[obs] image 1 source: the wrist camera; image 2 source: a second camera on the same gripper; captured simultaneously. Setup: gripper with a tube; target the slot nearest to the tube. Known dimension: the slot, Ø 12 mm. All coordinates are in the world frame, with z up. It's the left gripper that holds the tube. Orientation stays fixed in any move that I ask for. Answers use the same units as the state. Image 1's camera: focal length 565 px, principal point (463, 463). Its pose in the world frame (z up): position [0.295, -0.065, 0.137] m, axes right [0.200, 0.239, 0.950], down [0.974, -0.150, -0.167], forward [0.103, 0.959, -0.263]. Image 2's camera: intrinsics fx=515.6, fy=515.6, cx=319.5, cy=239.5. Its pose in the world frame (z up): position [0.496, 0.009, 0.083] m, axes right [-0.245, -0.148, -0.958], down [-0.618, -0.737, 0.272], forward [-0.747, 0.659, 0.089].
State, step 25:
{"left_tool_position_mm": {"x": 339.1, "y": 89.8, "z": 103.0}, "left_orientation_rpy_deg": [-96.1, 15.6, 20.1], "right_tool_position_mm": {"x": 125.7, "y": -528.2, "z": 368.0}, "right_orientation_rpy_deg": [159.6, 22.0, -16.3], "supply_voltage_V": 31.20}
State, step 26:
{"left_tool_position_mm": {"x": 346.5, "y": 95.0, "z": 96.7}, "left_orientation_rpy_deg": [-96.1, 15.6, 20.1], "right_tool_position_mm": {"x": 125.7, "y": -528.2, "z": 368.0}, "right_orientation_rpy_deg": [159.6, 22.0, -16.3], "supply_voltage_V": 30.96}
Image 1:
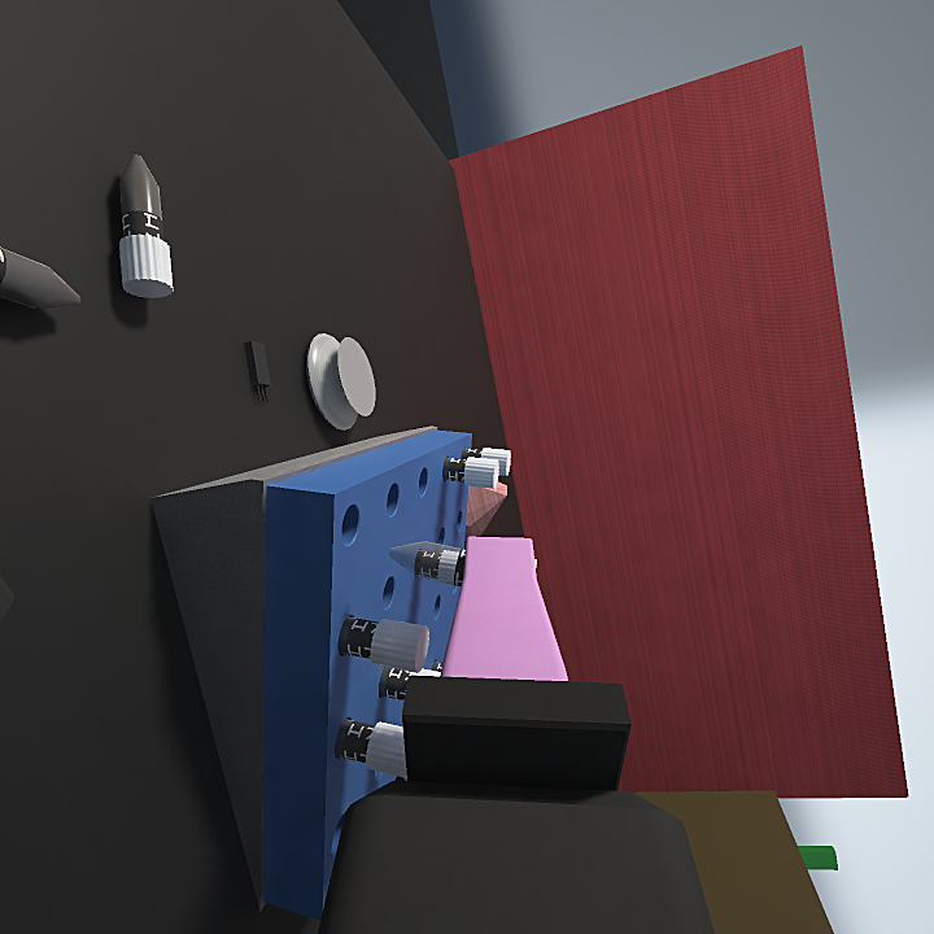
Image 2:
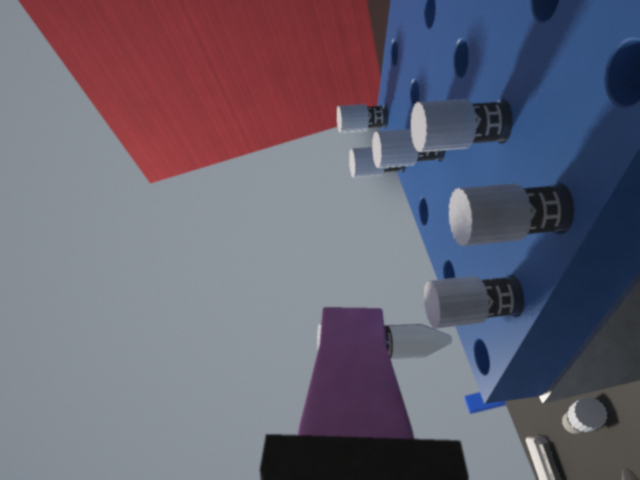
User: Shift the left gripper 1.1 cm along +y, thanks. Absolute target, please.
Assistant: {"x": 346.5, "y": 106.0, "z": 96.7}
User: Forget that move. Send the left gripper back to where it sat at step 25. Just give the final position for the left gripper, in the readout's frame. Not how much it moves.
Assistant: {"x": 339.1, "y": 89.8, "z": 103.0}
